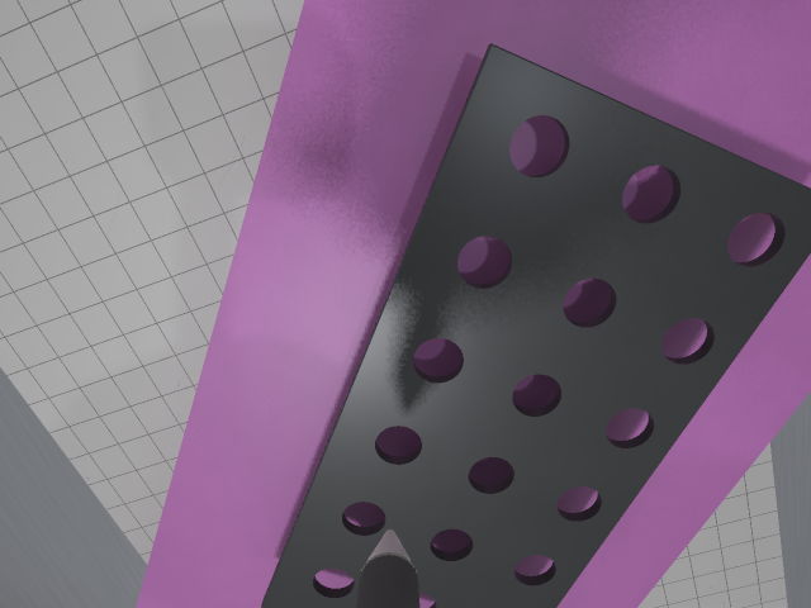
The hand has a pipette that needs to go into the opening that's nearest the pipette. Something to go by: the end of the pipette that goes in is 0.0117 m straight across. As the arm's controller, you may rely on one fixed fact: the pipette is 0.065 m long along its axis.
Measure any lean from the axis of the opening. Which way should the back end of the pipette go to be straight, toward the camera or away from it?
Away from the camera, by 16°.

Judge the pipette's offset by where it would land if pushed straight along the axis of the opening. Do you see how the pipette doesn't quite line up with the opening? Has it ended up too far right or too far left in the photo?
It's ended up too far left.

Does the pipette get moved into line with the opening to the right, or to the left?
right

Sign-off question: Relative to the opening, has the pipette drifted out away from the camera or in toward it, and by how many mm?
Out away from the camera, 1.1 mm

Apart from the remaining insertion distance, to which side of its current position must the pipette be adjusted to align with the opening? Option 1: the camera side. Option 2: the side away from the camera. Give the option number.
1
